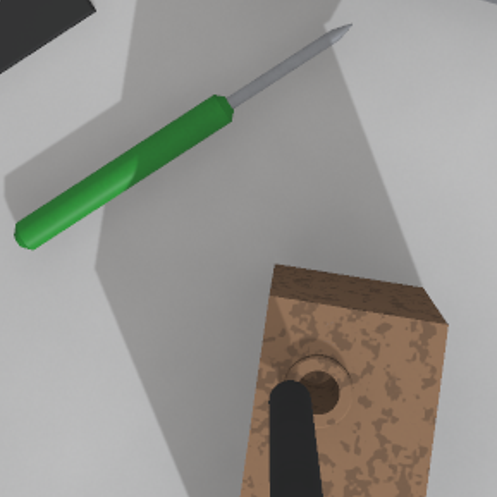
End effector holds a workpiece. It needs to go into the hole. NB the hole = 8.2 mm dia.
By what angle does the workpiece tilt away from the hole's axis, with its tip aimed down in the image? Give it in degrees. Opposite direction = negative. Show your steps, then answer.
Tip at x=289, y=400
30 mm back along its center line: x=294, y=465
If it were straight, that would be at x=288, y=449
The difference has a component of 15.9 px down in the image
At about 6.42 px/mm, that's 15.9 / 6.42 = 2.5 mm
Its tail end leans asin(2.5 / 30) = 5° that way, so its tip points up in the image
So: -5

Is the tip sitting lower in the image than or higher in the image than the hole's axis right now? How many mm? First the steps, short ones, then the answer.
Tip at x=289, y=400, hole at x=318, y=392
Gap along the axis ≈ 3.0 mm
Pushed straight in, it lands at x=290, y=396
Its miss has a component of 3.9 px down in the image
Scale that way ≈ 5.38 px/mm
Offset = 3.9 / 5.38 = 0.7 mm
So: Lower, 0.7 mm

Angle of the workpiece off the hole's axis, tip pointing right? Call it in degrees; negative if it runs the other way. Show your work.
Tip at x=289, y=400
30 mm back along its center line: x=294, y=465
If it were straight, that would be at x=288, y=449
The difference has a component of 6.2 px right
At about 6.24 px/mm, that's 6.2 / 6.24 = 1.0 mm
Its tail end leans asin(1.0 / 30) = 2° that way, so its tip points left
So: -2

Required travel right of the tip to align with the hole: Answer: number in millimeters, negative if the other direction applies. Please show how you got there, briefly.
Tip at x=289, y=400, hole at x=318, y=392
Gap along the axis ≈ 3.0 mm
Pushed straight in, it lands at x=290, y=396
Its miss has a component of 28.0 px left
Scale that way ≈ 5.26 px/mm
Offset = 28.0 / 5.26 = 5.3 mm
So: 5.3
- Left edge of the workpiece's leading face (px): x=272, y=400
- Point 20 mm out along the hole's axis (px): x=319, y=422
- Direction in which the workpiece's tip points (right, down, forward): [0.03, 0.00, 1.00]
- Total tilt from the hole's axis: 5°
